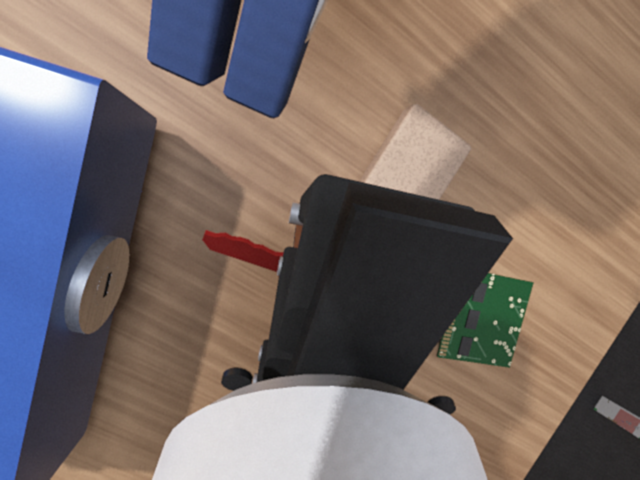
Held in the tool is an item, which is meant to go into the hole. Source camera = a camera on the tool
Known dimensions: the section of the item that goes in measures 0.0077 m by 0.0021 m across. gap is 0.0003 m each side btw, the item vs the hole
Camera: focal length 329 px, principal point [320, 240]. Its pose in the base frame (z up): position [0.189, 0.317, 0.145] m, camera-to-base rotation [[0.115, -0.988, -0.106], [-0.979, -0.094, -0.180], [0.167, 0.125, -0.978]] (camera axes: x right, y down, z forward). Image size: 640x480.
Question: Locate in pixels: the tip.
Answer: [203, 234]
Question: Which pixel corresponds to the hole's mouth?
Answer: [107, 284]
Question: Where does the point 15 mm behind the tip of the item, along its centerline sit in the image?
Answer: [253, 251]
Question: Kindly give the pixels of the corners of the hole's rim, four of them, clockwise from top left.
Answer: [108, 273], [111, 271], [106, 295], [102, 298]
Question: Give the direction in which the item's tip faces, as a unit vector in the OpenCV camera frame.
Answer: [-0.90, -0.34, -0.29]
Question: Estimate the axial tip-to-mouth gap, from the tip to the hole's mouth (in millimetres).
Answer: 27.7
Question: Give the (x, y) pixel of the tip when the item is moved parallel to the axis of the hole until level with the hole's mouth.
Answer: [100, 209]
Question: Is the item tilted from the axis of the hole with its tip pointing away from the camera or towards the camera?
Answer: towards
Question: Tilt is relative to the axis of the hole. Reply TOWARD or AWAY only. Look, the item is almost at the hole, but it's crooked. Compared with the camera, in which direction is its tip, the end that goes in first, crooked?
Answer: TOWARD
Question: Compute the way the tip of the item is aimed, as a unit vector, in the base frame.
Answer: [0.26, 0.96, 0.09]
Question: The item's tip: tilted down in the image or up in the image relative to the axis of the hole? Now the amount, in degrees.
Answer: 5° up
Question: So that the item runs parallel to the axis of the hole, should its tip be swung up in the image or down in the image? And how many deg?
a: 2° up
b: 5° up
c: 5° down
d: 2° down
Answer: c
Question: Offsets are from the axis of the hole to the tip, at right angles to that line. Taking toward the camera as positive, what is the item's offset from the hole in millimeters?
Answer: 21.8 mm
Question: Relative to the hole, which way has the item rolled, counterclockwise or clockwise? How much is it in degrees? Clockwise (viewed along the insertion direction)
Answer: 30° counterclockwise
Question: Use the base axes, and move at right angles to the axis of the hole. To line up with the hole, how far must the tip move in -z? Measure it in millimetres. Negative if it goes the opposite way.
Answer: 15.8
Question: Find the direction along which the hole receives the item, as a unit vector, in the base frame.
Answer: [0.16, 0.99, 0.00]
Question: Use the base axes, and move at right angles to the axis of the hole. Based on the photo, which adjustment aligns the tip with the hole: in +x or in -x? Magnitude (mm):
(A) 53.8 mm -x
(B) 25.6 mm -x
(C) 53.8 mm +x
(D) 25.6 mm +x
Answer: B
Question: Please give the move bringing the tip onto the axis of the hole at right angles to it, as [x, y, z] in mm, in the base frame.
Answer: [-25.6, 4.0, -15.8]
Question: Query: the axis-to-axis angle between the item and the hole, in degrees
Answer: 8
